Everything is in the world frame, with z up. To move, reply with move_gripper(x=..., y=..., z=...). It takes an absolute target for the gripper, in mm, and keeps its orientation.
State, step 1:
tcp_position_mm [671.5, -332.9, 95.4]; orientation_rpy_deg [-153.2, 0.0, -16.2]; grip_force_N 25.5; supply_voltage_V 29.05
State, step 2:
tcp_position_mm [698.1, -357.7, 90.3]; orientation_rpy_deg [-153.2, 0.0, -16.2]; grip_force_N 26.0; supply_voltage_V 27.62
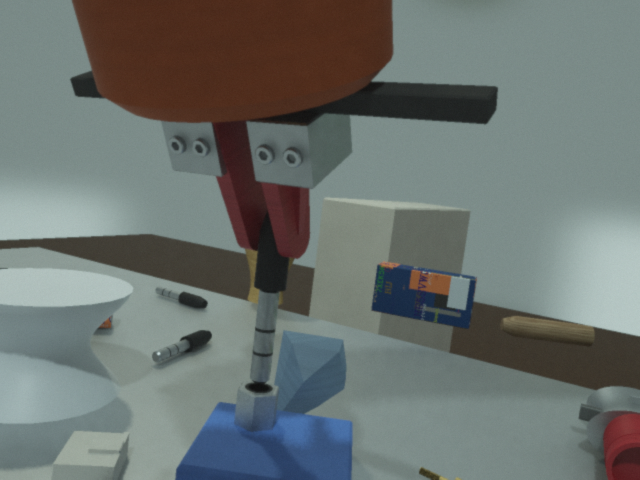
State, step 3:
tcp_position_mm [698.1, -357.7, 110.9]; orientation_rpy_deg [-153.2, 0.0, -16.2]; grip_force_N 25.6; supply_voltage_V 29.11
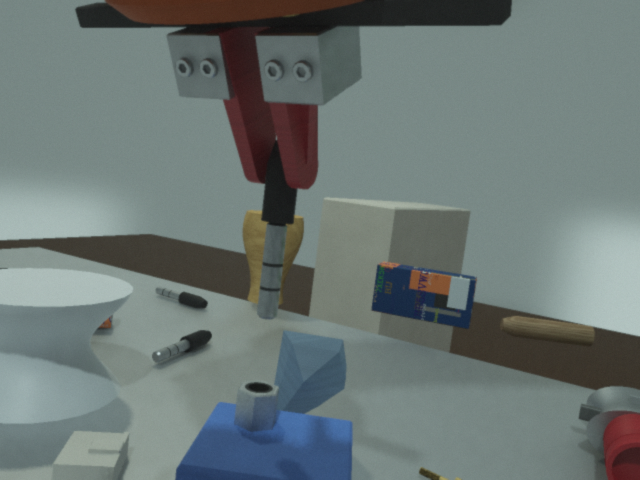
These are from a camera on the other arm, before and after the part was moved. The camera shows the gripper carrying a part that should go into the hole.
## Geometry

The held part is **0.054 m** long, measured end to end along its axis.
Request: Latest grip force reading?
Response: 25.6 N
